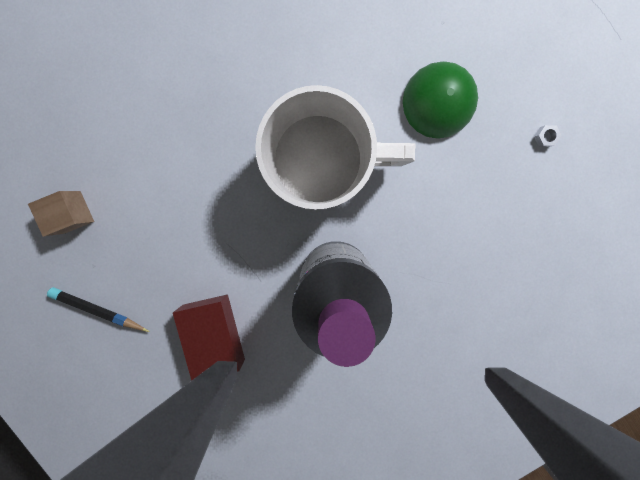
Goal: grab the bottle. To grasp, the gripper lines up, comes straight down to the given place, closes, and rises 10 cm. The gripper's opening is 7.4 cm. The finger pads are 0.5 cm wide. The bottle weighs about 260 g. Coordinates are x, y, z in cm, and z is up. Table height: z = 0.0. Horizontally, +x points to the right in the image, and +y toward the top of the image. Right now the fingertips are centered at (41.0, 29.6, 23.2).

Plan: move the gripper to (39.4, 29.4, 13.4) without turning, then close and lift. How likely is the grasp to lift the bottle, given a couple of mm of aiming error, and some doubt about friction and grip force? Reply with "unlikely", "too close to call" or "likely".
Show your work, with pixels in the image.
Open fingertips: (246, 294) and (383, 297)
Their height above the table: 13.4 cm
Way in: clear.
The fingers overlap it by 2.4 cm from their tips.
They only catch its edge, so the first finger pushes it aside.
Answer: unlikely

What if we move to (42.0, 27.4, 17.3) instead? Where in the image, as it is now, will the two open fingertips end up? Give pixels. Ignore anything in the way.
(288, 359) and (452, 363)

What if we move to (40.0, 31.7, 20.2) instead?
(224, 279) and (426, 283)

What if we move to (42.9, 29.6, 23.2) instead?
(301, 368) and (549, 374)
